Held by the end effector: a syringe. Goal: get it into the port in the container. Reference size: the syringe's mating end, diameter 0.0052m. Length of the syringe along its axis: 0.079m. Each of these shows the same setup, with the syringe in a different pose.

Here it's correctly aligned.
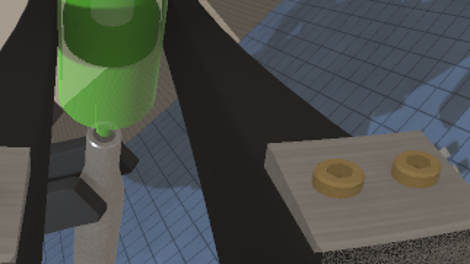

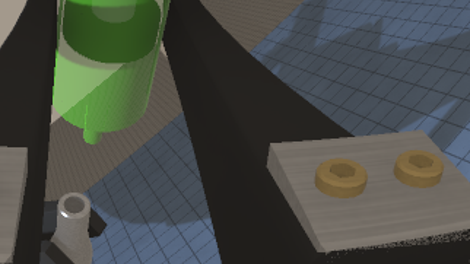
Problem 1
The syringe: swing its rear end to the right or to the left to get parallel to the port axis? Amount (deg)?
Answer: left, 3°
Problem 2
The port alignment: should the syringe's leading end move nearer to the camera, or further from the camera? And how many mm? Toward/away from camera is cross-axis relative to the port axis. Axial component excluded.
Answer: nearer, 2 mm
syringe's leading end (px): [92, 137]

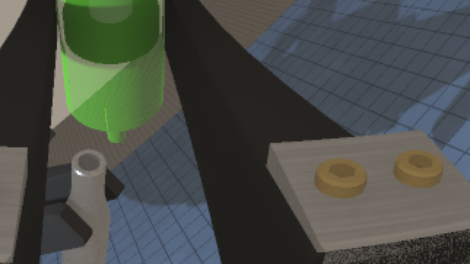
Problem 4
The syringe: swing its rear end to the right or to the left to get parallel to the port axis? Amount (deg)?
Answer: right, 5°
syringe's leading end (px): [116, 136]

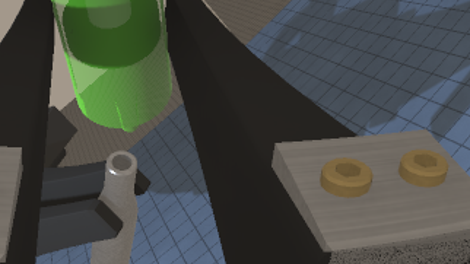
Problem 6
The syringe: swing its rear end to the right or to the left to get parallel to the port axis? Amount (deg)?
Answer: right, 9°
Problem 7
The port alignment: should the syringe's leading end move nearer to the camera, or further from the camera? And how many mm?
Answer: further, 7 mm
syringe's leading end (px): [130, 125]

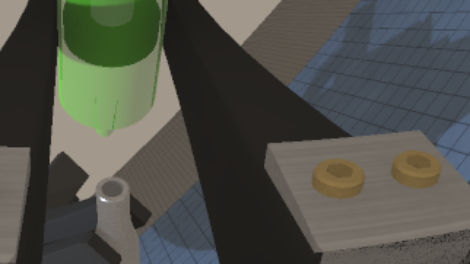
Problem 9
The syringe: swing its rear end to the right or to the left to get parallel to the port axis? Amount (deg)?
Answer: left, 5°
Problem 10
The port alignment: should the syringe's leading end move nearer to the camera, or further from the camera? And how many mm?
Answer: nearer, 4 mm
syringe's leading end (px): [104, 130]

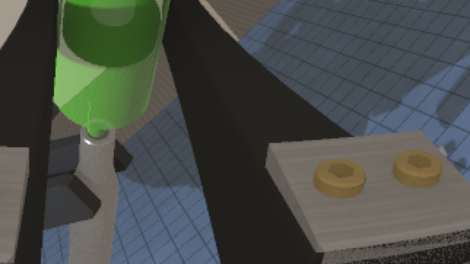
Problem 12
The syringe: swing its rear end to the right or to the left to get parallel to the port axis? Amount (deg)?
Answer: left, 3°
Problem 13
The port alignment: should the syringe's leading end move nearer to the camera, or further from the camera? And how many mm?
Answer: further, 1 mm
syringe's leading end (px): [96, 130]

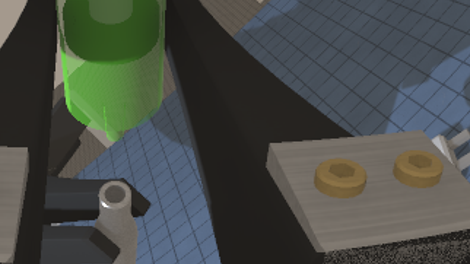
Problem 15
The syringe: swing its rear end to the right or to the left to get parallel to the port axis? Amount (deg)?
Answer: 0°
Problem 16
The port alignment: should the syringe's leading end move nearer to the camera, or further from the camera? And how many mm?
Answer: nearer, 4 mm
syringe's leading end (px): [115, 135]

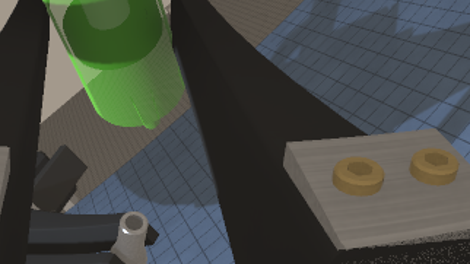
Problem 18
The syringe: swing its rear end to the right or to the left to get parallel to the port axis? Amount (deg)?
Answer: right, 17°
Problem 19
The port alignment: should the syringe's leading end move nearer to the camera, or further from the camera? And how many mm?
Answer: further, 2 mm
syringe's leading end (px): [151, 121]
